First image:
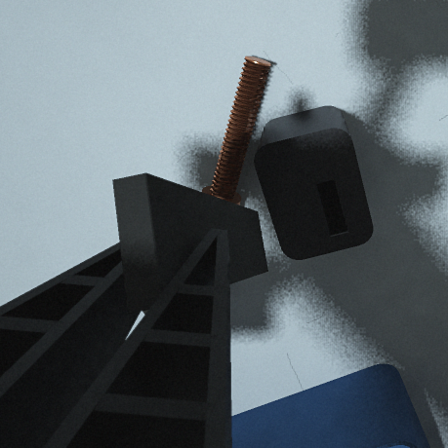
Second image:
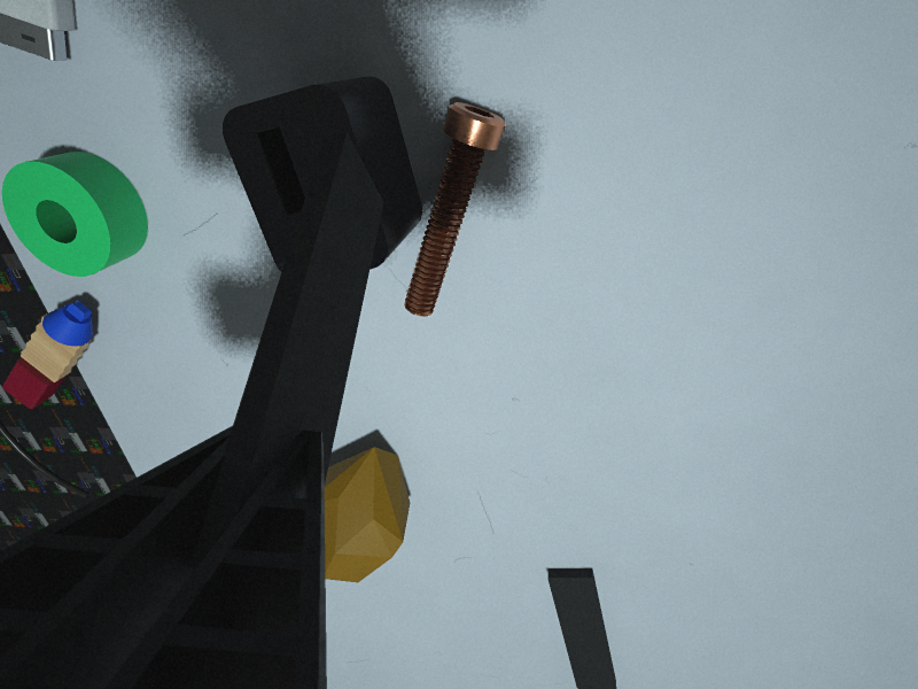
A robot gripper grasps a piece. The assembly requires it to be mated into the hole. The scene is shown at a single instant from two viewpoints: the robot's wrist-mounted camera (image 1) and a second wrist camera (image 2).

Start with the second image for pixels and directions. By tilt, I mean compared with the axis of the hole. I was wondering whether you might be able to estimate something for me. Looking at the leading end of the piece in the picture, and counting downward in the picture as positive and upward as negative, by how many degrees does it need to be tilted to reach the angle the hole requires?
+29°

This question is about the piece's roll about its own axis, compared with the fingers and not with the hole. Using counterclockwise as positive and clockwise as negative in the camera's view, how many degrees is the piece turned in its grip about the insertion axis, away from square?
+16°

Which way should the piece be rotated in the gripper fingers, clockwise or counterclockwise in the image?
Clockwise

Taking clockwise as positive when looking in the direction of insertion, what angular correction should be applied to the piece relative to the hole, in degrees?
-2°

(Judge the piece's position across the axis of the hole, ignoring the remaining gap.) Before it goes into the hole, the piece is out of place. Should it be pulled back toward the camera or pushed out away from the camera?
Pushed out

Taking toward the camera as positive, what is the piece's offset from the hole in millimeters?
29.1 mm

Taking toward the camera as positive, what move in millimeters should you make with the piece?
-29.1 mm
